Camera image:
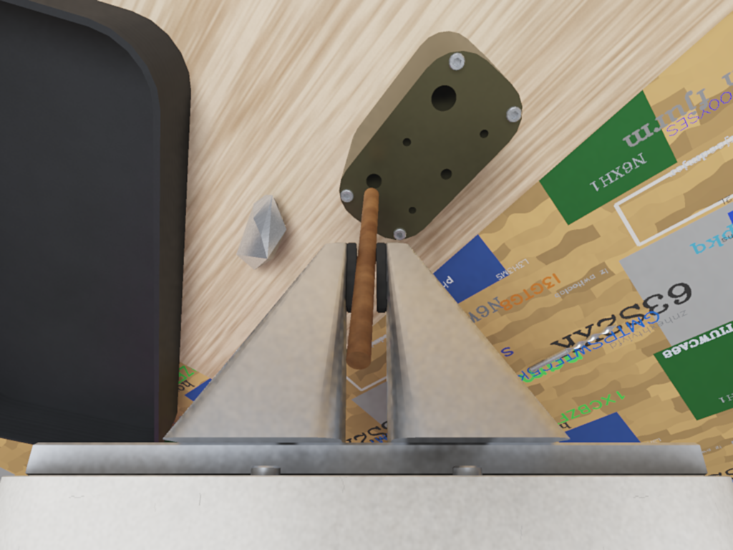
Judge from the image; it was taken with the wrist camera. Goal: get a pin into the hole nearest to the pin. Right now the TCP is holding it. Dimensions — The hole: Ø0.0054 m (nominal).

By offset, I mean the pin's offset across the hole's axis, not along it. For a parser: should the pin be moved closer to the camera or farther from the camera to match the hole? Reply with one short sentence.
It should be moved farther from the camera.

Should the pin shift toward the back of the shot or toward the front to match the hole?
Toward the back

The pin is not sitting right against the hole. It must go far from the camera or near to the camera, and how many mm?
Far from the camera, by 1 mm.
